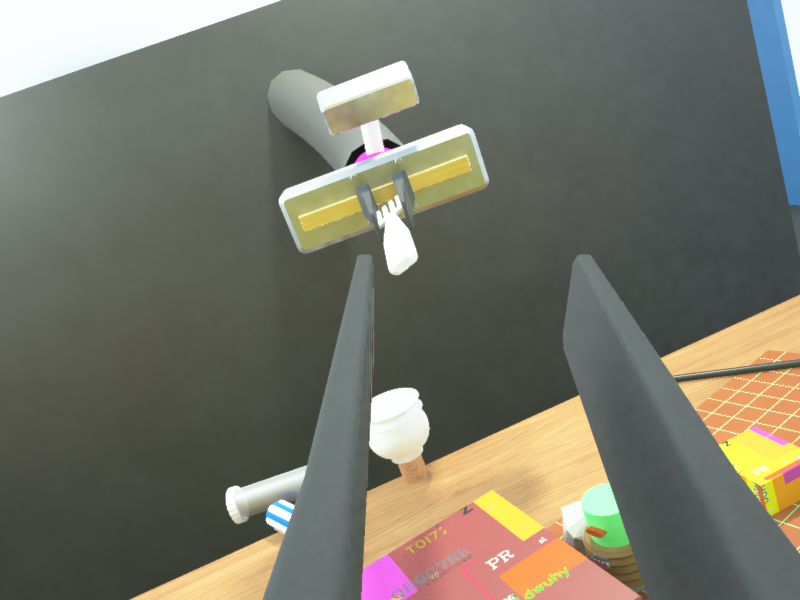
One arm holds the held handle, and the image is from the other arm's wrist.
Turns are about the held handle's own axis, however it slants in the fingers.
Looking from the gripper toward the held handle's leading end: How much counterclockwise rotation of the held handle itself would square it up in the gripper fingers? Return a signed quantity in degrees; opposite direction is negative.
20
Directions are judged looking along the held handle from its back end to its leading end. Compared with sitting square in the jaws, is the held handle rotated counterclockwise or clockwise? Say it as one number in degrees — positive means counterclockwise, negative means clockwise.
-20
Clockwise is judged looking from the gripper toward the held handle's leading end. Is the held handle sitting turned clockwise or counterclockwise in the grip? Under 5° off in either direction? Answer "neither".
clockwise
